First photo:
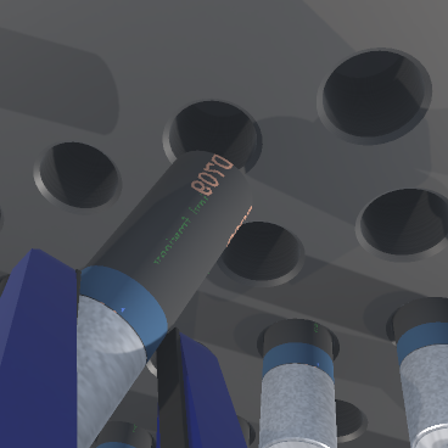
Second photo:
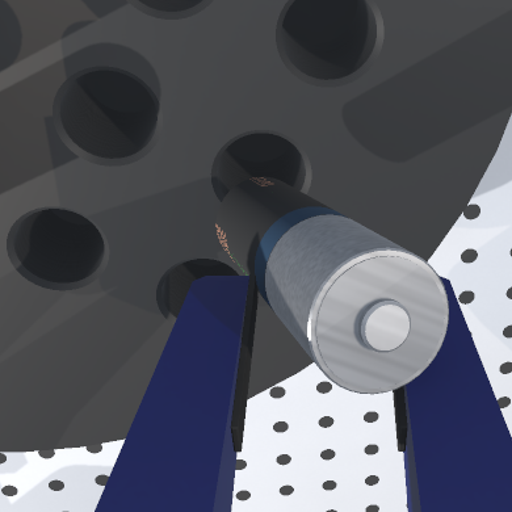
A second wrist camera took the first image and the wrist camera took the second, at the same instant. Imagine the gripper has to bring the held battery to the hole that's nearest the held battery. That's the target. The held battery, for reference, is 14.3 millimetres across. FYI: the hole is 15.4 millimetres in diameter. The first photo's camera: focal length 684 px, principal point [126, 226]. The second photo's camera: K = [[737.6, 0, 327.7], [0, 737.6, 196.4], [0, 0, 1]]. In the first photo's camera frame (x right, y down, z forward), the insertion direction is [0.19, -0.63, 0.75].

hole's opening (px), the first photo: [211, 142]
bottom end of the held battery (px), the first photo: [211, 187]
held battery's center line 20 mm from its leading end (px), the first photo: [148, 270]
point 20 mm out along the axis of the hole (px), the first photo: [199, 213]
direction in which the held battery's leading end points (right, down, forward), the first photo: [0.52, -0.62, 0.59]
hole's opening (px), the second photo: [261, 176]
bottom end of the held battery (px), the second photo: [261, 221]
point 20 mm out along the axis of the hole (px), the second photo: [266, 235]
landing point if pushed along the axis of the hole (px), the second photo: [258, 182]
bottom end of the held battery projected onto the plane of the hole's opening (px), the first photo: [219, 140]
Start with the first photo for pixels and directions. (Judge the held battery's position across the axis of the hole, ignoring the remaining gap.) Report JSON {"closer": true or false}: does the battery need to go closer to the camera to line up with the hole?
{"closer": false}
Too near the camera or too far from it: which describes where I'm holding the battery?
Too near the camera.
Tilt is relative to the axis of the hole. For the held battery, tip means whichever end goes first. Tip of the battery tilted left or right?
Right
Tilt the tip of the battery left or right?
Left
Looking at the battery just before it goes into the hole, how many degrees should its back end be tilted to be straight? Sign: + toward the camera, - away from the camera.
+7°
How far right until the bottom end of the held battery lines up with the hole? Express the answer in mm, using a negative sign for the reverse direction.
-1.2
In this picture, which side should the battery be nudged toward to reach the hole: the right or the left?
It should be nudged toward the left.
